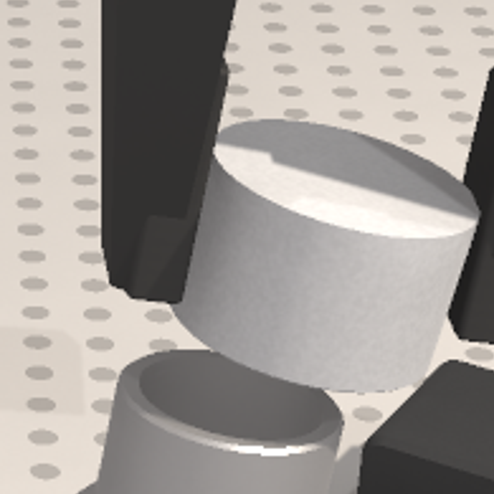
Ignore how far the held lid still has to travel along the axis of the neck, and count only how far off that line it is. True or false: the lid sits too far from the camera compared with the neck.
True

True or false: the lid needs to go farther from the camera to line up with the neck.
False

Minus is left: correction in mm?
-6 mm

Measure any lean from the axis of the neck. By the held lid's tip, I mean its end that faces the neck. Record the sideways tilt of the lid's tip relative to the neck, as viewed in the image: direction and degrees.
Left, 4.1°

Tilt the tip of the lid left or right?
Right
